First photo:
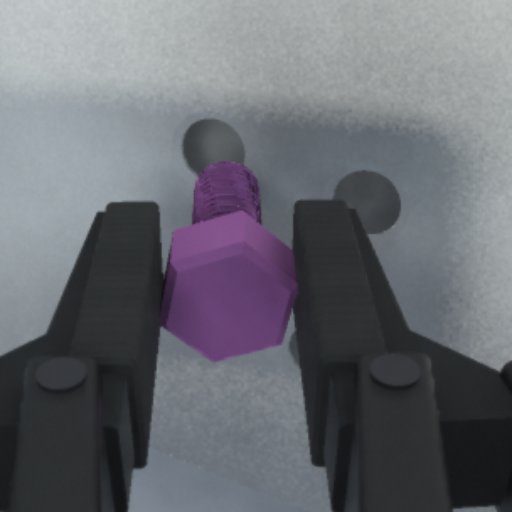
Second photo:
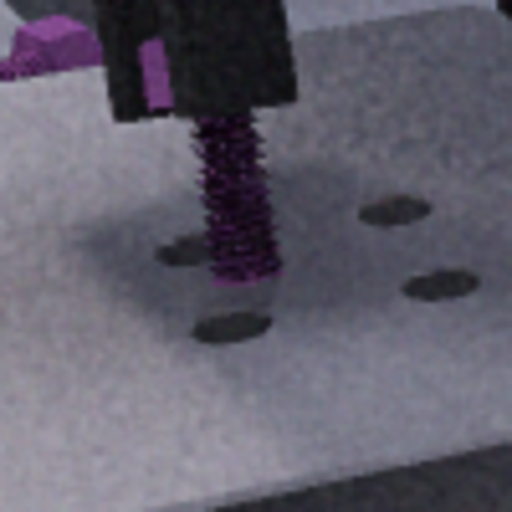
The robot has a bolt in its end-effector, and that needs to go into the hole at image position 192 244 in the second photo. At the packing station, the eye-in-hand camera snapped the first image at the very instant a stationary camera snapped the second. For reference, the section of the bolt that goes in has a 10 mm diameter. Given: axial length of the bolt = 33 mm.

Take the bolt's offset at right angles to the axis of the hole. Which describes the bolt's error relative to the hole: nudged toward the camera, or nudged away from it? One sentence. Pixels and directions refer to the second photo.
It's nudged toward the camera.
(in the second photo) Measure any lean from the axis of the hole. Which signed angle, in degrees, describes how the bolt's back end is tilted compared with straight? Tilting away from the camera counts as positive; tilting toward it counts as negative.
+20°
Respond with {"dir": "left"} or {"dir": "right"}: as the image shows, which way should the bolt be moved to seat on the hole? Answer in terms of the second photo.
{"dir": "left"}
